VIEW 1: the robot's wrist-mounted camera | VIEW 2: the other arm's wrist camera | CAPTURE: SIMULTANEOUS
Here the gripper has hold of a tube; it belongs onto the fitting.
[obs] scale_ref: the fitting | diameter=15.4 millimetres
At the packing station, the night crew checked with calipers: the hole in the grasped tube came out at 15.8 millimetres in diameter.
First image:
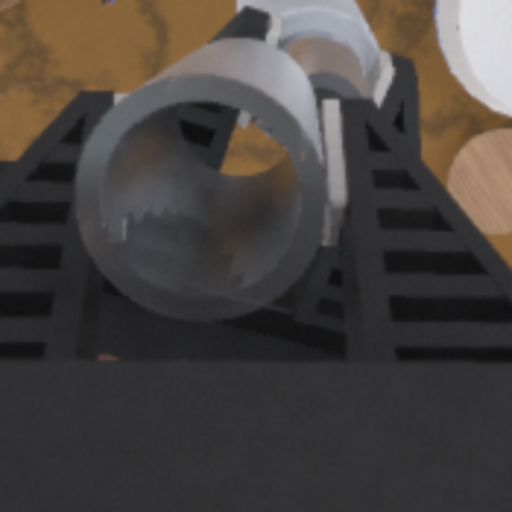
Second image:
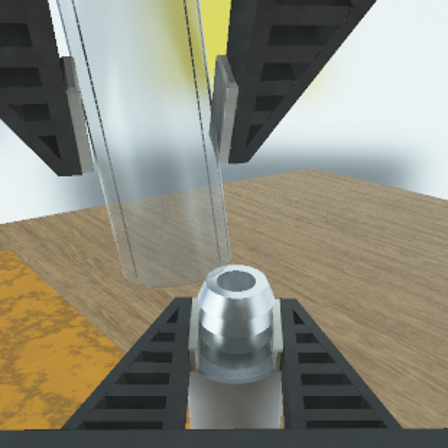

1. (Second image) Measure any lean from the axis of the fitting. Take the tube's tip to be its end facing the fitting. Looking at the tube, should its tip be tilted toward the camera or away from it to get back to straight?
away
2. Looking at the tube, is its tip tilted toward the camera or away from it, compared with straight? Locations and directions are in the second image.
toward
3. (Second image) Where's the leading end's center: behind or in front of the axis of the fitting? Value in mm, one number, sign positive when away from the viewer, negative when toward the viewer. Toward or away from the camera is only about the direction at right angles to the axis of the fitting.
-1.3
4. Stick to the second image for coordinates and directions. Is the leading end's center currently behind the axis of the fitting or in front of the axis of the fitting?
in front
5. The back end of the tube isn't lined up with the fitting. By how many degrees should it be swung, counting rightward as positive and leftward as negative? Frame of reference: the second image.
+6.1°
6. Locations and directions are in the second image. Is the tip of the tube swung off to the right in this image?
Yes.
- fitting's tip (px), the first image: (321, 115)
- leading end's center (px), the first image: (240, 115)
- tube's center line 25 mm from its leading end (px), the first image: (225, 146)
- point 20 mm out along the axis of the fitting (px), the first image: (334, 169)
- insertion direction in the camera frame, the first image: [-0.06, -0.39, 0.92]
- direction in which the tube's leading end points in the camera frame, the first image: [0.00, -0.22, 0.98]
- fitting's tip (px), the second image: (236, 280)
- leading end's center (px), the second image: (178, 265)
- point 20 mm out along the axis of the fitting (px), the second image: (237, 180)
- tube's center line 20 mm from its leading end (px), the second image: (157, 151)
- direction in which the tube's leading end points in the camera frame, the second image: [0.08, 0.85, 0.52]
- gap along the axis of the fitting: 4.4 mm
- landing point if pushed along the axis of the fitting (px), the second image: (179, 285)
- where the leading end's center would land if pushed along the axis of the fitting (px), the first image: (239, 105)
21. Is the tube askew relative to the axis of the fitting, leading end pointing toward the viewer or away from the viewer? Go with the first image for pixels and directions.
away
